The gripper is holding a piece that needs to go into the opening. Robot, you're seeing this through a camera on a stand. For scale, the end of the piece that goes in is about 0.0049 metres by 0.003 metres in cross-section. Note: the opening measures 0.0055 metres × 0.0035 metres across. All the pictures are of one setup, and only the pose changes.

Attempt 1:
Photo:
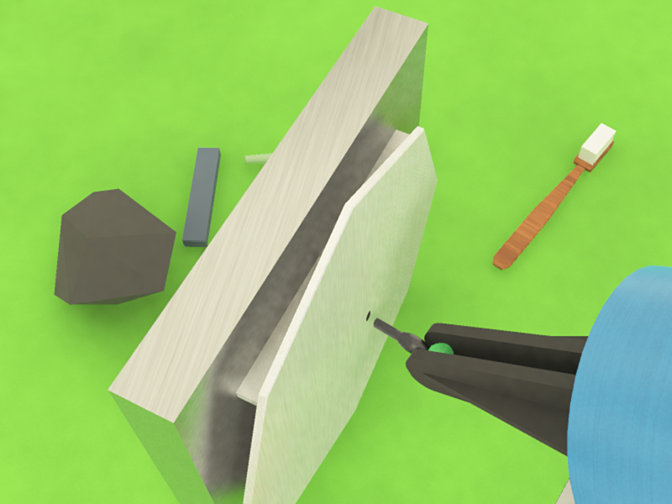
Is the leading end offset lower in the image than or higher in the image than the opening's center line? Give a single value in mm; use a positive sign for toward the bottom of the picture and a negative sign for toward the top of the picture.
1.1
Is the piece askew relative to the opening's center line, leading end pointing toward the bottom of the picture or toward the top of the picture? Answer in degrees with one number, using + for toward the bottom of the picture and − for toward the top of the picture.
-7
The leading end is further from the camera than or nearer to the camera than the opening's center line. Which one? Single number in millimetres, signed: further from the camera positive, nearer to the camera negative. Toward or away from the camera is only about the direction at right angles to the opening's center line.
-0.6
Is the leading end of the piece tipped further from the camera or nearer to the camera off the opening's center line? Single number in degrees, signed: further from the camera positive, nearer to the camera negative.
4

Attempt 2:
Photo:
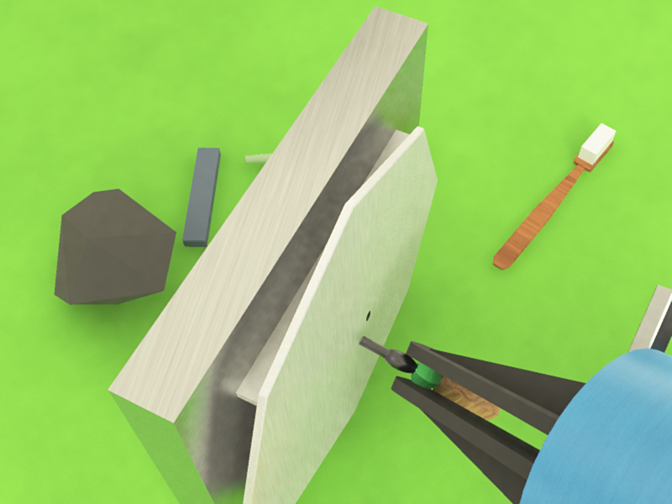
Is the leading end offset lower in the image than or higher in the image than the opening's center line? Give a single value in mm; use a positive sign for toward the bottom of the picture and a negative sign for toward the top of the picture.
9.4
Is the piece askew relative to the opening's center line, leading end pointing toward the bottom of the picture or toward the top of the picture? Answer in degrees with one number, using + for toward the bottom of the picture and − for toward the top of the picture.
-4
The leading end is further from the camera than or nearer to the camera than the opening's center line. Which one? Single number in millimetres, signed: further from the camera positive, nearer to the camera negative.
-5.7
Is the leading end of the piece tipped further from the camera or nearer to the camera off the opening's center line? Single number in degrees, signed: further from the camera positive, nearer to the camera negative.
-20

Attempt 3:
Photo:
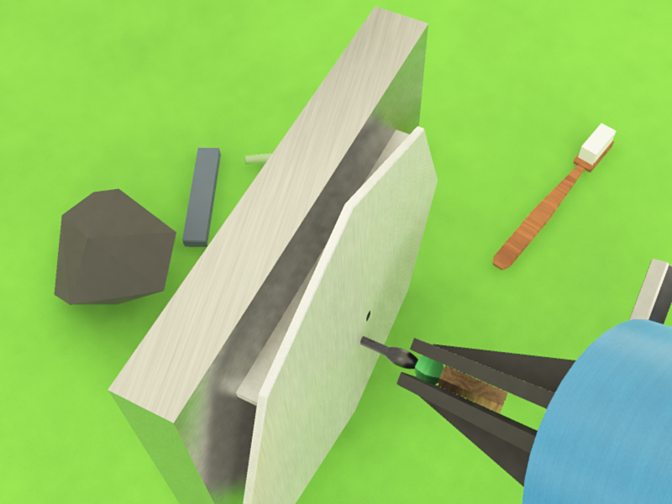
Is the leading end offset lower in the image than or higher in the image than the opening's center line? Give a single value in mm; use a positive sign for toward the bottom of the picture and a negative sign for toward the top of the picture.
9.5
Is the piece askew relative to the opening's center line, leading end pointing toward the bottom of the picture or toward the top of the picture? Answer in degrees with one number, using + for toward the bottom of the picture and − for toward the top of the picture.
0
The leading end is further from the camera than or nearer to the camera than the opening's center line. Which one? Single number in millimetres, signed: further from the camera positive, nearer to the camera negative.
5.6
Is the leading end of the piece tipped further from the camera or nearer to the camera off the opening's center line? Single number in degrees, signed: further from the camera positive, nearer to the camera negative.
0

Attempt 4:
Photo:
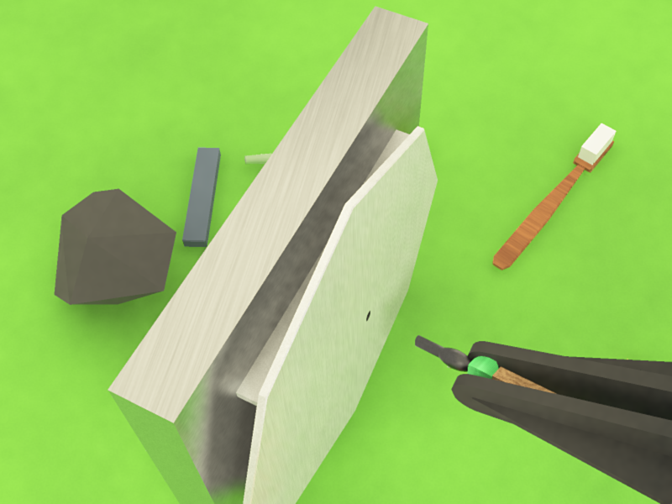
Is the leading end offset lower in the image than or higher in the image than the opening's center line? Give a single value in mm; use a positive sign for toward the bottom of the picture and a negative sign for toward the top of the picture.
1.1
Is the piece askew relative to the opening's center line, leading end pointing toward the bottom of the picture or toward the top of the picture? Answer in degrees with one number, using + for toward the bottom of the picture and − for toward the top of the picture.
-3
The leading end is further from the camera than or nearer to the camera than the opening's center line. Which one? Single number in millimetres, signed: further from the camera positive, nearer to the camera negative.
-0.6
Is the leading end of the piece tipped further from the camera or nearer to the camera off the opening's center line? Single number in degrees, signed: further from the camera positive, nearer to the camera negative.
16

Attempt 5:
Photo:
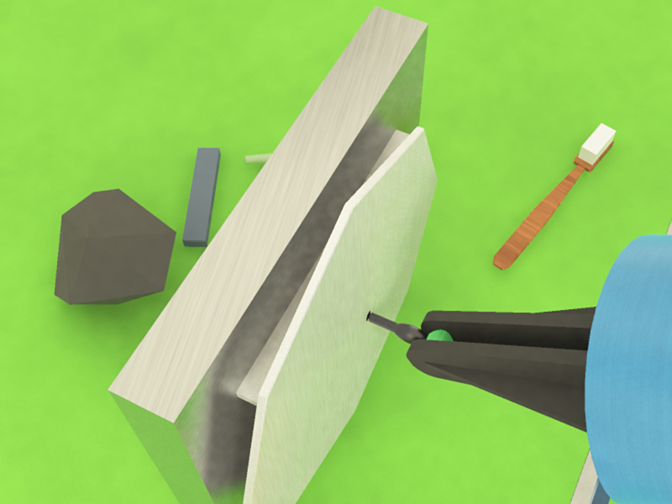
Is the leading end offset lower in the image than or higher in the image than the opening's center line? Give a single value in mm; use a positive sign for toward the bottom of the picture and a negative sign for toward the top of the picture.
0.0
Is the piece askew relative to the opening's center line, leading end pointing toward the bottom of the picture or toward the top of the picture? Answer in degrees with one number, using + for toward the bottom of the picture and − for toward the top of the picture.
0
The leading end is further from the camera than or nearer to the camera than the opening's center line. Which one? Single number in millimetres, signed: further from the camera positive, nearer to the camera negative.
0.0
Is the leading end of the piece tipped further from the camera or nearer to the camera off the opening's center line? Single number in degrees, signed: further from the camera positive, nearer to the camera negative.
0

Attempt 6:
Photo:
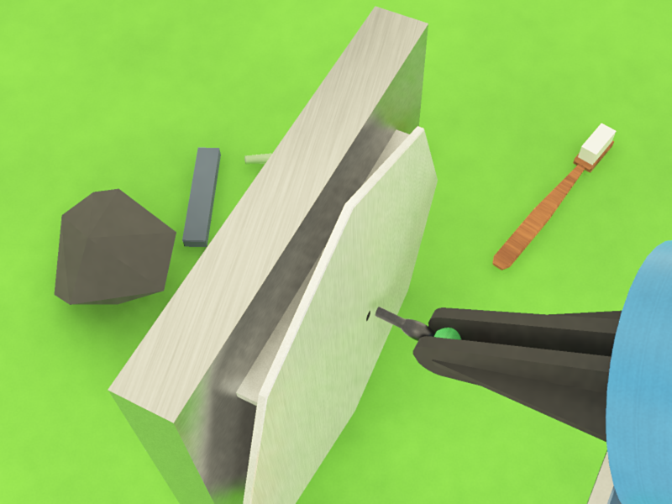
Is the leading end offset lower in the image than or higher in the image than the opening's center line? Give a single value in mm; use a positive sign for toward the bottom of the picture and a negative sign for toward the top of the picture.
-3.0
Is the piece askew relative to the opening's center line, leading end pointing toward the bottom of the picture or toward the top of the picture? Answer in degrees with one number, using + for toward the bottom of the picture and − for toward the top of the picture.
-2
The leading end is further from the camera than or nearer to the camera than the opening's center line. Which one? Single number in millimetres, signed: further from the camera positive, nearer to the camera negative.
-7.4
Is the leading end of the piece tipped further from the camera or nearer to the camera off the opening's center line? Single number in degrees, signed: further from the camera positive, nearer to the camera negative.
-2

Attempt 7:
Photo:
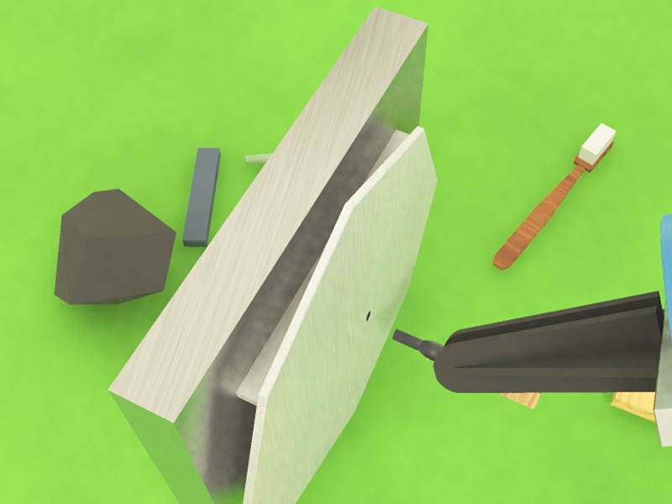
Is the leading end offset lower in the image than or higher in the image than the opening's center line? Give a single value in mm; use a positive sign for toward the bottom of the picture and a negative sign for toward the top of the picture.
2.4
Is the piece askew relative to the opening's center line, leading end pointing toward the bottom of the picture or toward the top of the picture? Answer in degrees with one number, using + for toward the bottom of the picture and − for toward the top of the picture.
0
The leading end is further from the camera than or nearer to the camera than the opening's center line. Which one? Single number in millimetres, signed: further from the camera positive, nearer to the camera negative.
5.4
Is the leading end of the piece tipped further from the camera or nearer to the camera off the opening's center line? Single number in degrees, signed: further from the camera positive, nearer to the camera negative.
0

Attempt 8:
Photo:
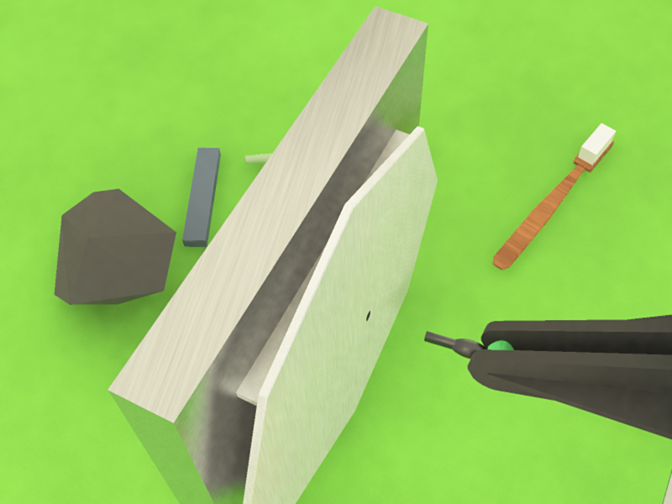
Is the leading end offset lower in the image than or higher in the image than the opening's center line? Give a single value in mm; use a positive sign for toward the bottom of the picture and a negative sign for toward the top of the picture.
-1.6
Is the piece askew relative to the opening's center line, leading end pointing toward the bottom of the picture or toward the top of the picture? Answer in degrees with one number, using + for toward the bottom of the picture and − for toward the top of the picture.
7
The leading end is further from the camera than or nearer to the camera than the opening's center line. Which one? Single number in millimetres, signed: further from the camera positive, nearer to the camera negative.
-0.5
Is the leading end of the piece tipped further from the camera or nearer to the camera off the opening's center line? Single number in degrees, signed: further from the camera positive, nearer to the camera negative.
-2
